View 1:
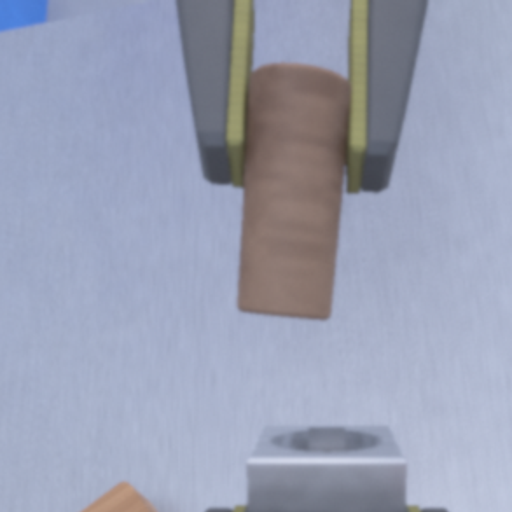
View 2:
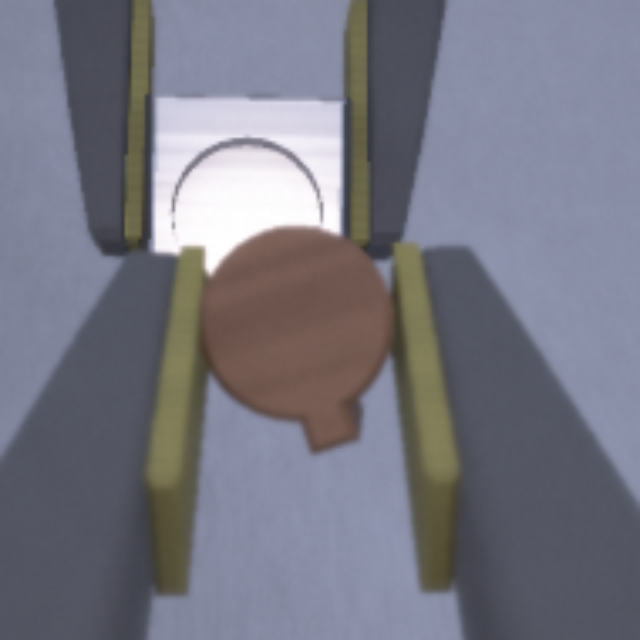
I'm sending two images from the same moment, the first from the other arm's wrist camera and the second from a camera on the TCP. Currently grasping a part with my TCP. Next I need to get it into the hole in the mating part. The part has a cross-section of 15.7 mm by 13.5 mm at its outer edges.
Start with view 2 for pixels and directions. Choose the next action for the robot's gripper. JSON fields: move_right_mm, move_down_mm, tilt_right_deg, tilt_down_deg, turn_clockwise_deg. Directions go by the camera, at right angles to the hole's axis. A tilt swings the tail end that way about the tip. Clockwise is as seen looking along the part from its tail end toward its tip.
{"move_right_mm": -6.0, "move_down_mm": -10.7, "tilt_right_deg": 6, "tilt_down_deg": -1, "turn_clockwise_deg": 19}
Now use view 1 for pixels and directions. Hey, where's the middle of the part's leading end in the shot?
(283, 316)
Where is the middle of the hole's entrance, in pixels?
(326, 440)
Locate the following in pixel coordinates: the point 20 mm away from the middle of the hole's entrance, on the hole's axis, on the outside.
(326, 284)
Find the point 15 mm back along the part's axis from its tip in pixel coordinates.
(292, 202)
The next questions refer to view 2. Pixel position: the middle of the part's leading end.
(314, 318)
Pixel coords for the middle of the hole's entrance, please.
(247, 213)
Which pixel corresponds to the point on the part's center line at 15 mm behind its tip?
(305, 320)
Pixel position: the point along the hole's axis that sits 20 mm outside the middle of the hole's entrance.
(248, 194)
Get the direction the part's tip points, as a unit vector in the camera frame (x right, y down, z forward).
[0.06, 0.01, 1.00]
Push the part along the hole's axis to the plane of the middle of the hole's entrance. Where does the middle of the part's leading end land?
(306, 319)
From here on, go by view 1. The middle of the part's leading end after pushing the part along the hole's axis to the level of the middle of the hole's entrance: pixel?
(285, 426)
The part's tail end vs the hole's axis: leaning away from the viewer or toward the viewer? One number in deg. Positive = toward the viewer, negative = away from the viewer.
-1
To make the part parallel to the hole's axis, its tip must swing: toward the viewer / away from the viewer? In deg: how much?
1 deg away
